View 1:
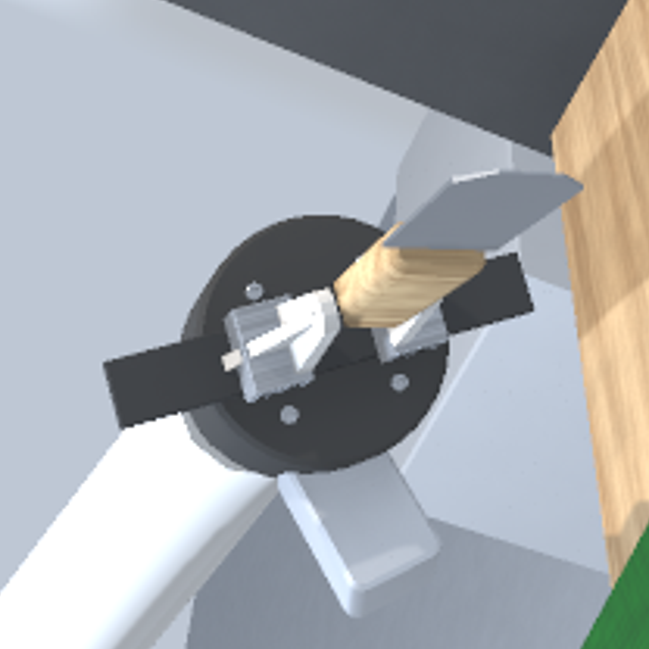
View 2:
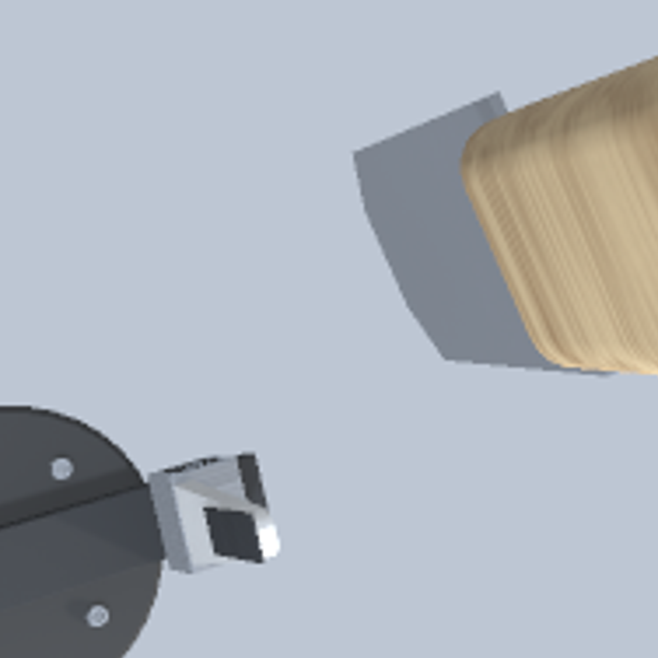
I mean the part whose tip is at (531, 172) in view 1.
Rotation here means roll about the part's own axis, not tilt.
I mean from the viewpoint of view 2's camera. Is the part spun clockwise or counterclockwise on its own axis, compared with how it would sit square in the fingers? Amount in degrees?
16 degrees counterclockwise
